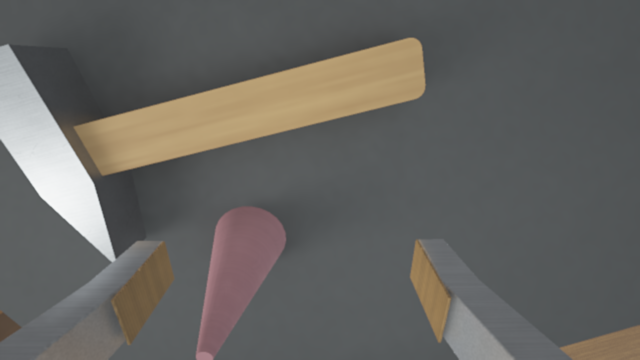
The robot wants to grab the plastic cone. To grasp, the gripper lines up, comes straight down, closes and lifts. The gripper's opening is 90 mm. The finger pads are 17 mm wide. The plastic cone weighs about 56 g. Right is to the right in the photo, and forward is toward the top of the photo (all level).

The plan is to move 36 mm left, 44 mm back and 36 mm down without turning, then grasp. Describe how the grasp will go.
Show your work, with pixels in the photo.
Open fingertips: (152, 282) and (316, 281)
Their height above the table: 44 mm
Way in: clear.
The fingers overlap it by 42 mm from their tips.
Width at the pads: 26 mm
Once gripped, the pads press on it about 15° from head-on.
Weight: about 56 g
Center of mass: (241, 260), 1 mm horizontally from the middle of where it's gripped
The pads can hold that.
Answer: It's held firmly, and lifts cleanly.

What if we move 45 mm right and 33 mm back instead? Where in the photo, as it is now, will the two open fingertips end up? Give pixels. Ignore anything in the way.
(295, 323) and (510, 321)

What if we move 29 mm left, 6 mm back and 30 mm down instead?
(143, 230) and (332, 228)

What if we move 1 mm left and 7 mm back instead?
(171, 275) and (407, 274)

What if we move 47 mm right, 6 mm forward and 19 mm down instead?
(299, 219) and (510, 217)

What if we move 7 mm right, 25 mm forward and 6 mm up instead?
(165, 208) and (449, 206)

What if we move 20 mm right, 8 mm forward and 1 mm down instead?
(222, 241) and (469, 240)

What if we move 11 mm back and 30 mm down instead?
(204, 238) and (390, 237)
